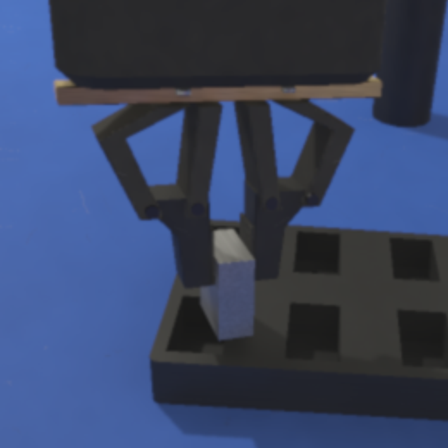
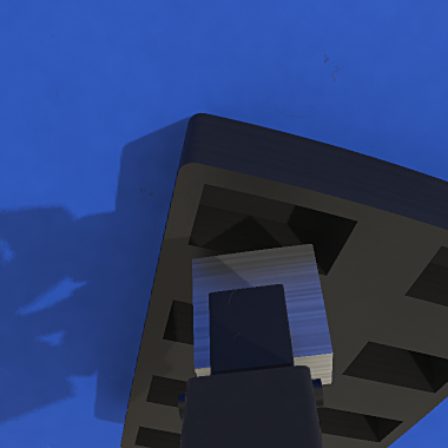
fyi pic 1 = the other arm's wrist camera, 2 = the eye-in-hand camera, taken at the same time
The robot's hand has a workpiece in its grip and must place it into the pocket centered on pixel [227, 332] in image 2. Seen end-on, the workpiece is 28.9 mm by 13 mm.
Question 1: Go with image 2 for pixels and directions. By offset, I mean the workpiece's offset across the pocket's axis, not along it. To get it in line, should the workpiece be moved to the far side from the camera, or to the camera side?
To the far side from the camera, 33.2 mm.
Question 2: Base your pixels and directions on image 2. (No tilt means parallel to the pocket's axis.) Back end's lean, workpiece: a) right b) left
a
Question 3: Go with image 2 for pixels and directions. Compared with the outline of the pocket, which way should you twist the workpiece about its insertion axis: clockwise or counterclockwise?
Twist it clockwise.
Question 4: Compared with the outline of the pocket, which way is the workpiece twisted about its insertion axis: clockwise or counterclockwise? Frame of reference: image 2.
It's twisted counterclockwise.
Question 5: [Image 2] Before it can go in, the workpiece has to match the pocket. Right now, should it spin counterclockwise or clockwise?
clockwise
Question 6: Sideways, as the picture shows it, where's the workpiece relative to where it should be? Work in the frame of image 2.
Too far right
